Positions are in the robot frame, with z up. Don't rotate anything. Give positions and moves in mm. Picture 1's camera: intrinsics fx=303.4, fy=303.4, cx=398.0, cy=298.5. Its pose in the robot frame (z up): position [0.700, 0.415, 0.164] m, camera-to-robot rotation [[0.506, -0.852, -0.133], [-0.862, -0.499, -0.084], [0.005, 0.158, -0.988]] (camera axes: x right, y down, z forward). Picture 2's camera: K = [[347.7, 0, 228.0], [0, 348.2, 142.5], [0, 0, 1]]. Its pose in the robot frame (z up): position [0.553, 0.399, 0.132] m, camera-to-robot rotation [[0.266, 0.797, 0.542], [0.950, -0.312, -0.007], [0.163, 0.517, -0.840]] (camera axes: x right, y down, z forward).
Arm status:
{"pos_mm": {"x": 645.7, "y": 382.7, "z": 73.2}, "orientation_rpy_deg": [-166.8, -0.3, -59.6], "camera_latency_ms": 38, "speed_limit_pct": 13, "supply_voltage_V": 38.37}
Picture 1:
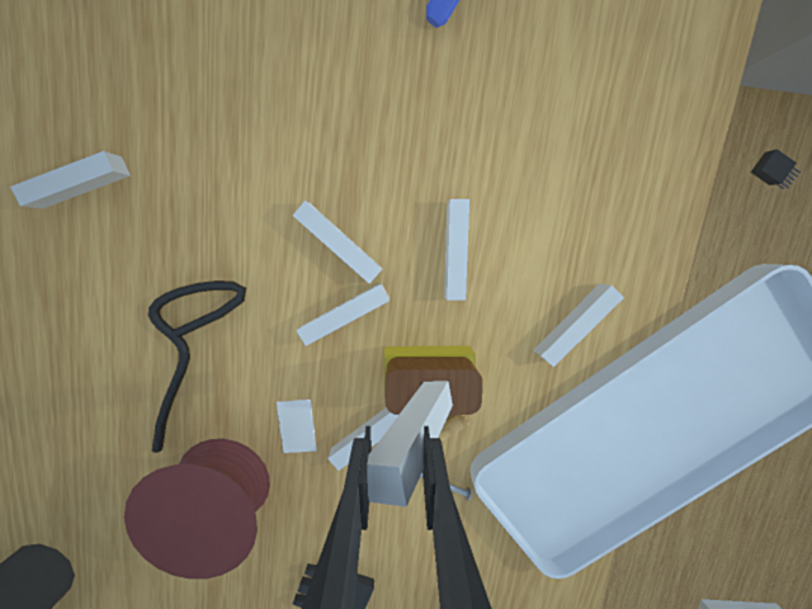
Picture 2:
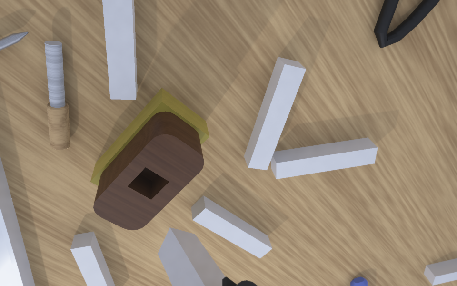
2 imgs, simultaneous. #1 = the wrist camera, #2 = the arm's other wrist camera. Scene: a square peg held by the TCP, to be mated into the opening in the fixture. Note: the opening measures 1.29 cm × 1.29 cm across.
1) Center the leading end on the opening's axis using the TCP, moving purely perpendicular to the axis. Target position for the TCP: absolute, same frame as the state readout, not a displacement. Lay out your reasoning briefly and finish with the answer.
Now at {"x": 645.7, "y": 382.7, "z": 73.2}
Move by {"x": -11.8, "y": -7.8, "z": 0.0}
x: 645.7 - 11.8 = 633.9
y: 382.7 - 7.8 = 374.9
z: 73.2 + 0.0 = 73.2
Final answer: {"x": 633.9, "y": 374.9, "z": 73.2}

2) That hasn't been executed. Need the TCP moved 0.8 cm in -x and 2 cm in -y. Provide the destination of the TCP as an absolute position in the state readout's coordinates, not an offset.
{"x": 637.7, "y": 362.7, "z": 73.2}
